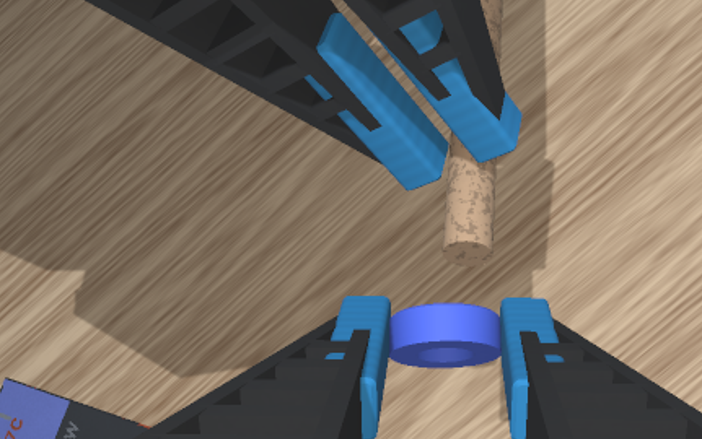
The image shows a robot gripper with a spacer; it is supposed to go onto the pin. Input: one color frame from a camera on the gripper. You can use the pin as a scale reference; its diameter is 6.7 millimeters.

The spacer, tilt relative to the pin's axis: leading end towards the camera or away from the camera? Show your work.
Leading end at (444, 318)
10 mm back along its center line: (446, 392)
If it were straight, that would be at (439, 389)
The difference has a component of 4.6 px away from the camera
At about 2.83 px/mm, that's 4.6 / 2.83 = 1.6 mm
Its rear end leans asin(1.6 / 10) = 9° that way, so its leading end points towards the camera
Final answer: Towards
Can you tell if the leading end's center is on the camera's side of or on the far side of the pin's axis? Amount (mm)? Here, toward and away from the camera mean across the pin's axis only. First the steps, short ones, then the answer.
Leading end at (444, 318), pin at (467, 254)
Gap along the axis ≈ 7.8 mm
Pushed straight on, it lands at (448, 268)
Its miss has a component of 15.2 px away from the camera
Scale that way ≈ 3.66 px/mm
Offset = 15.2 / 3.66 = 4.2 mm
Final answer: 4.2 mm to the far side
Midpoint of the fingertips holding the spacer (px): (445, 322)
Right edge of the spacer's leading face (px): (499, 317)
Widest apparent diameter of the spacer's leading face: 110 px
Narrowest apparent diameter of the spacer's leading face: 31 px
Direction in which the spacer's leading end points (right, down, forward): [-0.03, -0.95, 0.32]
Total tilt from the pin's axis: 11°
